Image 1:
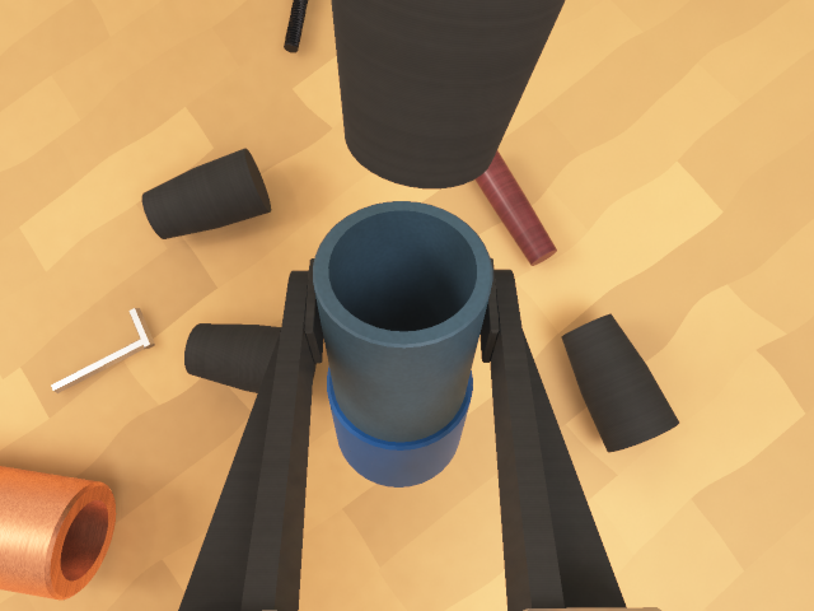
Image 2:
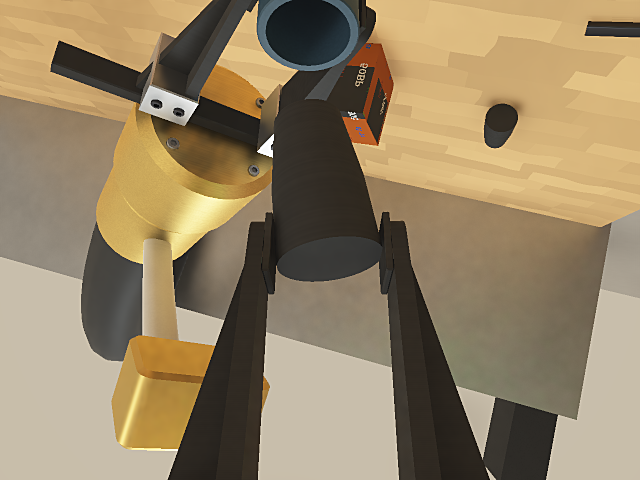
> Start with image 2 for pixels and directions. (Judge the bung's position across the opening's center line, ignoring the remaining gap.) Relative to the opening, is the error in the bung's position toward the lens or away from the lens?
Away from the lens

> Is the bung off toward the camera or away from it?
away

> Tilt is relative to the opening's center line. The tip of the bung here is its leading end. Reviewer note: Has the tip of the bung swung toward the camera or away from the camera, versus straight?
The tip has swung 2° away from the camera.

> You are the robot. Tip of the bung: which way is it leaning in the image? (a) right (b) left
b
